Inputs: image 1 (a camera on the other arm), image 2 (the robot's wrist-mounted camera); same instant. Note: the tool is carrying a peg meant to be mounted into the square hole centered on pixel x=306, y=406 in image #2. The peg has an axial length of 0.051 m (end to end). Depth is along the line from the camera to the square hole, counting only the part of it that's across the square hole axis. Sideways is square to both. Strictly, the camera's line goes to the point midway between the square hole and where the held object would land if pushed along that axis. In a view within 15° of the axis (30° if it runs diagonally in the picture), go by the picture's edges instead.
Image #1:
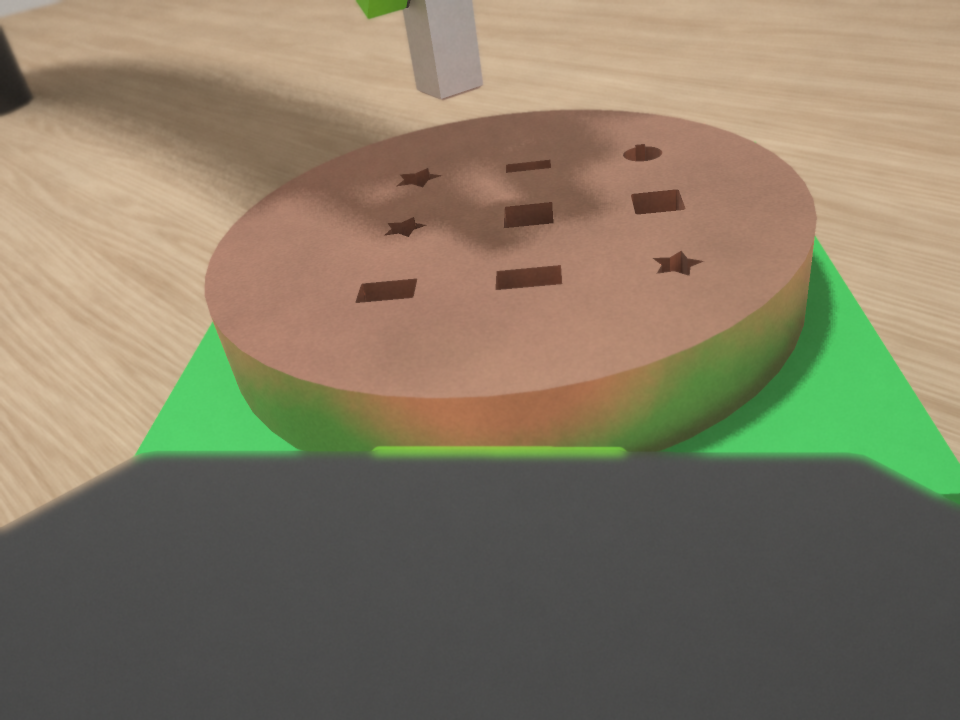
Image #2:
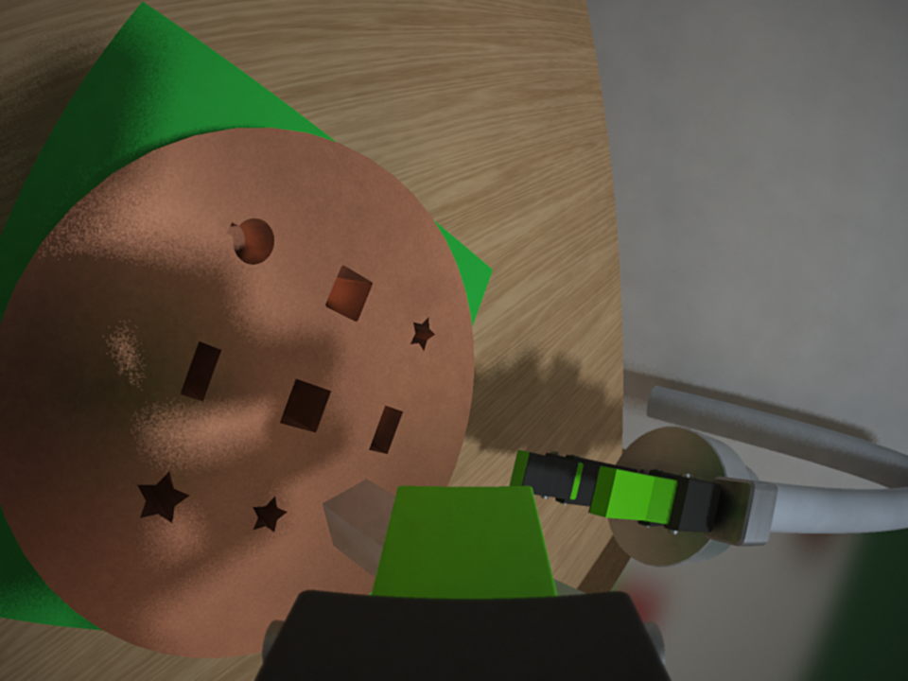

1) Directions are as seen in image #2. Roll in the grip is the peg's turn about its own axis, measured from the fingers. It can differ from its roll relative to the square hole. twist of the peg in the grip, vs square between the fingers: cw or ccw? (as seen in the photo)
ccw
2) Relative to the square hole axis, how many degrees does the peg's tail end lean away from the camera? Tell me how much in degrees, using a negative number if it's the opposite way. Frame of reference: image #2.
0
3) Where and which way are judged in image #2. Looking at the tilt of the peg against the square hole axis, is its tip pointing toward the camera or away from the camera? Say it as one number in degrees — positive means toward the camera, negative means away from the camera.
0
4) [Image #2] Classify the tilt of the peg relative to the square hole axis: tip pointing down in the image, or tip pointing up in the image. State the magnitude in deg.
0 degrees
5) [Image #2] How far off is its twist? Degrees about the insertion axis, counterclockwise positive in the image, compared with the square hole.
+36
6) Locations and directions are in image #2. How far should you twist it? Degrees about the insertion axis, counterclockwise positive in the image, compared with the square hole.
-36
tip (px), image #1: [450, 90]
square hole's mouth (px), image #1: [528, 214]
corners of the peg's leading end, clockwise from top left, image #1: [421, 92], [456, 81], [479, 88], [442, 100]
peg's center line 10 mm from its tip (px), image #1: [442, 41]
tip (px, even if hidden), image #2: [347, 510]
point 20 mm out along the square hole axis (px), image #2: [356, 433]
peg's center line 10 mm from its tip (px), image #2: [381, 534]
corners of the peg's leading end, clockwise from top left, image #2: [323, 503], [361, 482], [368, 517], [333, 539]
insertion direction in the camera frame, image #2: [-0.74, -0.17, 0.64]
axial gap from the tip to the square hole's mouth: 29 mm
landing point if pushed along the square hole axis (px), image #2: [275, 457]
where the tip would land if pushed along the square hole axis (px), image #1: [469, 214]
